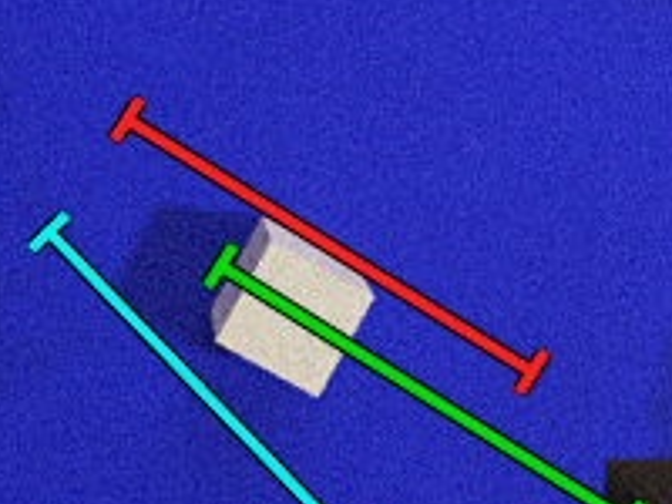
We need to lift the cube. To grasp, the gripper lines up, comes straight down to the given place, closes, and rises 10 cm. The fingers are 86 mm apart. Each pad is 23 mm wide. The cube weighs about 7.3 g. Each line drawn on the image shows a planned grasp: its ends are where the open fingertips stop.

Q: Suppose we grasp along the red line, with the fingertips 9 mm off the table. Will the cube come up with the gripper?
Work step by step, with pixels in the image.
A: Open fingertips: [127, 119] and [532, 372]
Way in: clear.
The fingers overlap it by 11 mm from their tips.
Width at the pads: 20 mm
Once gripped, the pads press on it head-on.
Weight: about 7.3 g
Center of mass: [289, 303], 7 mm horizontally from the middle of where it's gripped
The pads can hold that.
Answer: Yes
